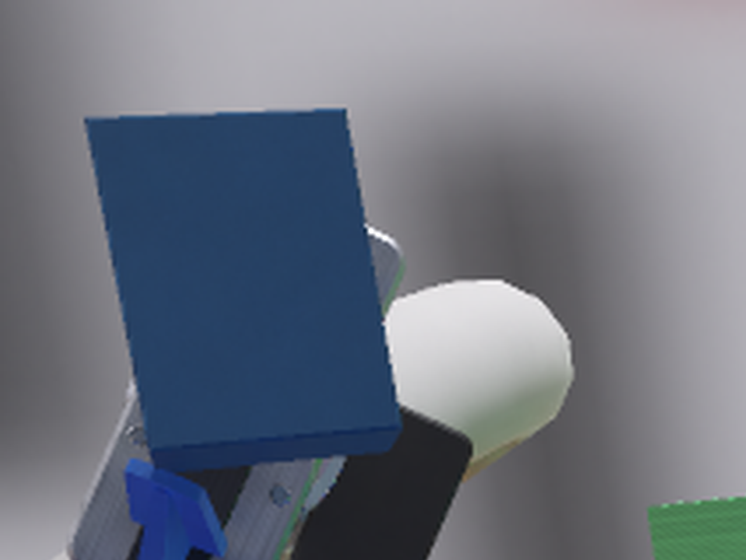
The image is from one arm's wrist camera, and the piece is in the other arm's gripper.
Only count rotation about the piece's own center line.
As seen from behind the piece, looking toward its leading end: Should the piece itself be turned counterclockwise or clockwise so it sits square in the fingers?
counterclockwise

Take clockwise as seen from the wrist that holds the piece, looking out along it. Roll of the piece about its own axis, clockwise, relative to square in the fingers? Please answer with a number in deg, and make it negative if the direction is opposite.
31.7

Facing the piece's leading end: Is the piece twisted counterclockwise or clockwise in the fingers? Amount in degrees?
counterclockwise, 31.7°

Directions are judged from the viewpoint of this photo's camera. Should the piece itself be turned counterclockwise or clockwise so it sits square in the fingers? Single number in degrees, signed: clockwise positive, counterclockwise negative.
31.7
